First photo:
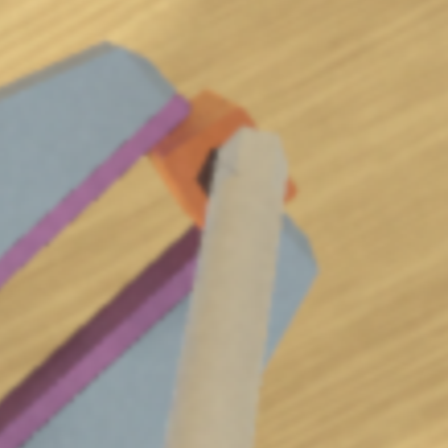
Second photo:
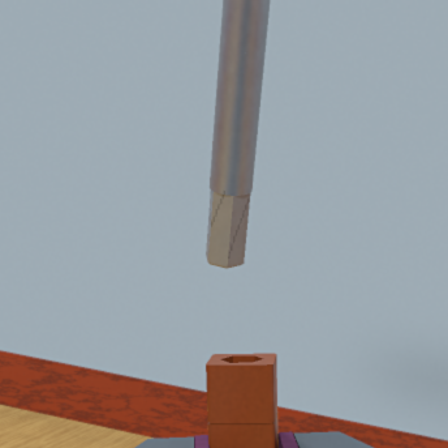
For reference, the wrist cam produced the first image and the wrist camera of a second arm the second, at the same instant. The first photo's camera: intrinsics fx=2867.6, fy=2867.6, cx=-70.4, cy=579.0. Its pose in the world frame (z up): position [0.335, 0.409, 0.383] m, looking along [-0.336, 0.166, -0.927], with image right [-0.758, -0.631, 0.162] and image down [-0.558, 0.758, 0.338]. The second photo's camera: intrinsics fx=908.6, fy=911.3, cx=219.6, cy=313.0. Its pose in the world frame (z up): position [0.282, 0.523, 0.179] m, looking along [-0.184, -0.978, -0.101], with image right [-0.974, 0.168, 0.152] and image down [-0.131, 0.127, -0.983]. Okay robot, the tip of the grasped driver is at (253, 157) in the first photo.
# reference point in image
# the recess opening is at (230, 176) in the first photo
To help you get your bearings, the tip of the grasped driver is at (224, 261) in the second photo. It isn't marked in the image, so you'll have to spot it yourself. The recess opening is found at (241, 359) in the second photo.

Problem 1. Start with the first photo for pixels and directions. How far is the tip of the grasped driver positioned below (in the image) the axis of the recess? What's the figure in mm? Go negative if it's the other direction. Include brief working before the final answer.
Tip at (253, 157), recess at (230, 176)
Gap along the axis ≈ 12.7 mm
Pushed straight in, it lands at (233, 143)
Its miss has a component of 33.3 px toward the top of the picture
Scale that way ≈ 12.48 px/mm
Offset = 33.3 / 12.48 = 2.7 mm
Answer: -2.7
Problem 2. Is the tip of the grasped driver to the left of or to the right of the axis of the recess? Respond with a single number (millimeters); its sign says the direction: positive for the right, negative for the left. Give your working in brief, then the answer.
Tip at (253, 157), recess at (230, 176)
Gap along the axis ≈ 12.7 mm
Pushed straight in, it lands at (233, 143)
Its miss has a component of 2.4 px to the right
Scale that way ≈ 12.36 px/mm
Offset = 2.4 / 12.36 = 0.2 mm
Answer: 0.2
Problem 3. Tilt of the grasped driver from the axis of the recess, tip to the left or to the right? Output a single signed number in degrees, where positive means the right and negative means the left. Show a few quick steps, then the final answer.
Tip at (253, 157)
30 mm back along its center line: (227, 323)
If it were straight, that would be at (312, 195)
The difference has a component of 78.0 px to the left
At about 14.95 px/mm, that's 78.0 / 14.95 = 5.2 mm
Its tail end leans asin(5.2 / 30) = 10° that way, so its tip points to the right
Answer: 10
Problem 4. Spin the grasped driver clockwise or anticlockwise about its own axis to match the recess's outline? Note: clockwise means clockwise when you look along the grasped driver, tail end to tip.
anticlockwise
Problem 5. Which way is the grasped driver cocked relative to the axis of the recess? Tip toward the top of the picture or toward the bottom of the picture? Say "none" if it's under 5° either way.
up
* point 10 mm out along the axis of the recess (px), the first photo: (245, 188)
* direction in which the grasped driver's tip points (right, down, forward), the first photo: [0.16, -0.50, 0.85]
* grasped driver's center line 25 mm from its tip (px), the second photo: (240, 68)
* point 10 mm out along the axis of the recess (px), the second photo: (239, 283)
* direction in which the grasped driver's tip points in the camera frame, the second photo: [-0.08, 0.89, 0.45]
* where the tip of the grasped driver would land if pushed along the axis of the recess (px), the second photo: (227, 356)
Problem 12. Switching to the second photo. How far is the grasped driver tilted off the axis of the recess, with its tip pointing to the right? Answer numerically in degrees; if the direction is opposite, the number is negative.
-6
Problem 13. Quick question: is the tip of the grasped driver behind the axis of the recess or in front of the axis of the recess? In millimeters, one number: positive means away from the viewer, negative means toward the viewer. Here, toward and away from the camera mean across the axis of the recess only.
1.9
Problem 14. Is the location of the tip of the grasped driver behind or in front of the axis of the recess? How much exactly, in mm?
behind, 1.9 mm
